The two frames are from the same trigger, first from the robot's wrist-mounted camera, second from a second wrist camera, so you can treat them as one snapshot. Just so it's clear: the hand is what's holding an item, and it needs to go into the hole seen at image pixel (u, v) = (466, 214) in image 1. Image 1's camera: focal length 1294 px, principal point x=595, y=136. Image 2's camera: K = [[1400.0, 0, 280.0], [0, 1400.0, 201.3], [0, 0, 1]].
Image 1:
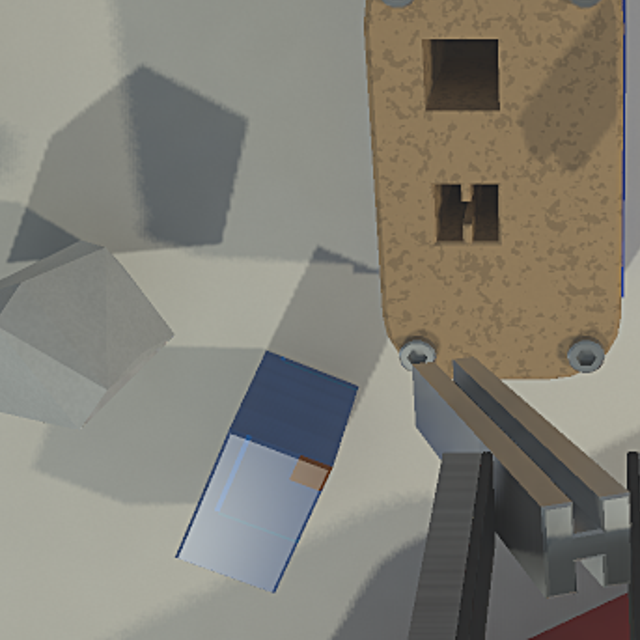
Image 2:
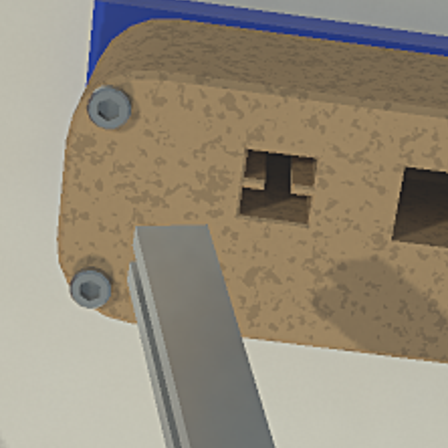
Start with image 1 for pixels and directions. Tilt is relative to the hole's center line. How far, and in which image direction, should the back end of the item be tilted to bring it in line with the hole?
14.7° to the left
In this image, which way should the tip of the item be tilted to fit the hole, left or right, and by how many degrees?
Right, 14.7 degrees
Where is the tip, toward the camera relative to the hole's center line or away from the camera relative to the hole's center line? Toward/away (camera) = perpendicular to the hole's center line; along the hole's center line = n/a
away
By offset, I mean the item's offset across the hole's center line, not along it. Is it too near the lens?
No
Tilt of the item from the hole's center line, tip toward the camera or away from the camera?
away
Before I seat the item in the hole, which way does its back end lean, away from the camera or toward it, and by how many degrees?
Toward the camera, by 21.5 degrees.
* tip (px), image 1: x=444, y=390
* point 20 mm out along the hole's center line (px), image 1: x=452, y=274
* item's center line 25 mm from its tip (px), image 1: x=491, y=441
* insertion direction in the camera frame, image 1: [0.00, -0.35, 0.94]
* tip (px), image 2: x=166, y=250
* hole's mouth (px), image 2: x=278, y=187
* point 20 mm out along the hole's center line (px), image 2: x=277, y=243
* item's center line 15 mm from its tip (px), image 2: x=191, y=345
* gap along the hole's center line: 28.4 mm
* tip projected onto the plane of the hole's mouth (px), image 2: x=182, y=169
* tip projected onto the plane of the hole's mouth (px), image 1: x=464, y=292
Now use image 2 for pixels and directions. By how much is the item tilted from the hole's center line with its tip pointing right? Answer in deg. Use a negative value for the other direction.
-16.1
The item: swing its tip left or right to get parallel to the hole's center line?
right
